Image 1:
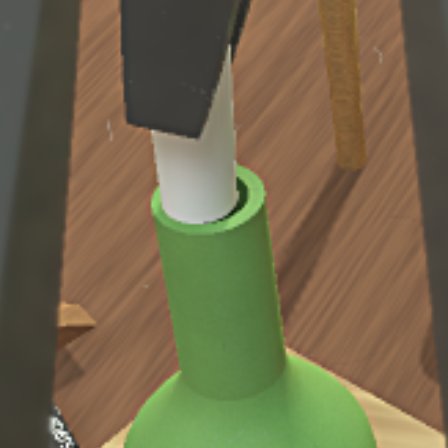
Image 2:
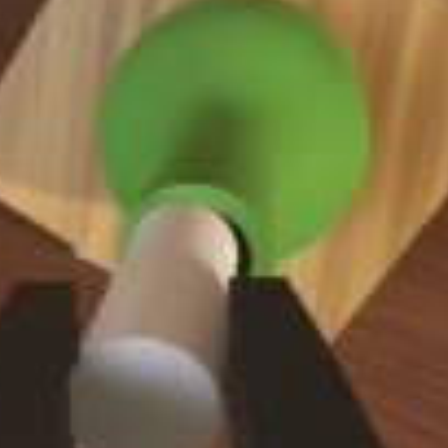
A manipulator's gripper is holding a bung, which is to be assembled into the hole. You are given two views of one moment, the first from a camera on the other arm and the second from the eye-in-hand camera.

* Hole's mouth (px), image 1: (208,197)
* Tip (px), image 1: (199,199)
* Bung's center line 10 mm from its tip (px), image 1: (195,159)
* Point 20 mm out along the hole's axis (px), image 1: (195,115)
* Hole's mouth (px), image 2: (194,259)
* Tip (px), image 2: (183,251)
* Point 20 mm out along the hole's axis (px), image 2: (177,314)
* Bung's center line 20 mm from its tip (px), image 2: (167,312)
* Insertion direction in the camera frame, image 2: [0.15, -0.47, 0.87]
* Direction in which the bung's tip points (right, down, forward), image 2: [0.14, -0.51, 0.85]
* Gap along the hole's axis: 1 mm
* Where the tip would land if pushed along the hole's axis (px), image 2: (184,250)
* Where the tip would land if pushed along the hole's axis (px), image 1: (199,201)
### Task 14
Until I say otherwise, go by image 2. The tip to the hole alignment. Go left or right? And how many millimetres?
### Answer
2 mm right
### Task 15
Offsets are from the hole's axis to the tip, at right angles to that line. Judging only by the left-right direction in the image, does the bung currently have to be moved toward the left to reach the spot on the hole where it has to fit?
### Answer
No
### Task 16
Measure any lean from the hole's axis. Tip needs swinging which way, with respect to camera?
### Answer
Away from the camera.
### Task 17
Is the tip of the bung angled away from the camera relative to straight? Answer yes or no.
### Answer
no
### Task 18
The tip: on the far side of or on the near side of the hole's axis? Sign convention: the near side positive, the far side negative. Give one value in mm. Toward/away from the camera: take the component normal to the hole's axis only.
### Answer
+1
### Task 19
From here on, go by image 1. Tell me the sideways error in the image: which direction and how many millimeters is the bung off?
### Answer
Left, 2 mm
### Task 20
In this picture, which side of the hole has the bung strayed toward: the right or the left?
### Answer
It has strayed toward the left.
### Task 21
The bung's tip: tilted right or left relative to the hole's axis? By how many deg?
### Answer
3° left
